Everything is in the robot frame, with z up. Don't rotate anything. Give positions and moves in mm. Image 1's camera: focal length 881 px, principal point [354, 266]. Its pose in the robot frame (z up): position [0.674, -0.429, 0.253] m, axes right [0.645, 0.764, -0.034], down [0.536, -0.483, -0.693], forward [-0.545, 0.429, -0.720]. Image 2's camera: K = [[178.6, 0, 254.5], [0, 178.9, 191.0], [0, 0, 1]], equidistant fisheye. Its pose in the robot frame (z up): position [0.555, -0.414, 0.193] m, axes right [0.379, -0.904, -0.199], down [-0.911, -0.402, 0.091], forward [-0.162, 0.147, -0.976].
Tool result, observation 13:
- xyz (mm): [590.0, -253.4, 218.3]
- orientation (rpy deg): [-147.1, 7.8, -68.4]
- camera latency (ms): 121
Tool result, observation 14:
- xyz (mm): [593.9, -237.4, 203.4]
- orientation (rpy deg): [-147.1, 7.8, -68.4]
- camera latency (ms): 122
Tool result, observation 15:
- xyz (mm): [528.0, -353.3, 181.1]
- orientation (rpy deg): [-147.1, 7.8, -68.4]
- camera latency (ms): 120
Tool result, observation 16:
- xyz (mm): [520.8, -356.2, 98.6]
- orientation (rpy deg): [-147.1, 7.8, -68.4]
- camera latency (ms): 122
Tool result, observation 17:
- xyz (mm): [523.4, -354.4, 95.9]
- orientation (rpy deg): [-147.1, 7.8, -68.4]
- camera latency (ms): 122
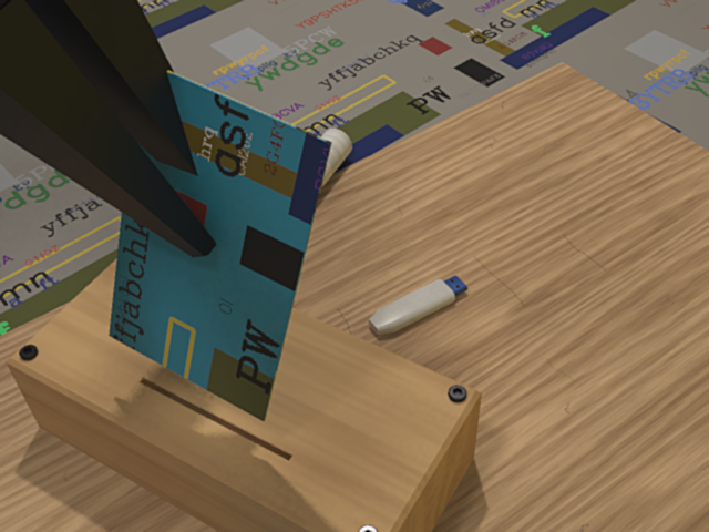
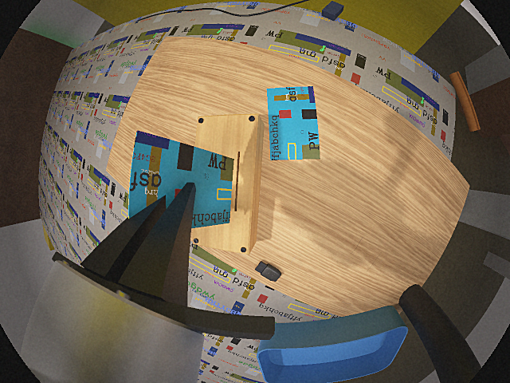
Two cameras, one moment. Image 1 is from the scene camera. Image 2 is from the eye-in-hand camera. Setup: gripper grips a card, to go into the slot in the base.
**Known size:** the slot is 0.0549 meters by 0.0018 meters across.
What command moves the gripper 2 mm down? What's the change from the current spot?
[0.0, 0.0, -2.0]
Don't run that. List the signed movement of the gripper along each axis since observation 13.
[-66.6, -101.0, -122.4]
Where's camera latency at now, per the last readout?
122 ms
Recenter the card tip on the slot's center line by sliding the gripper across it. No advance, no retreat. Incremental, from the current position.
[6.8, 2.4, 0.0]
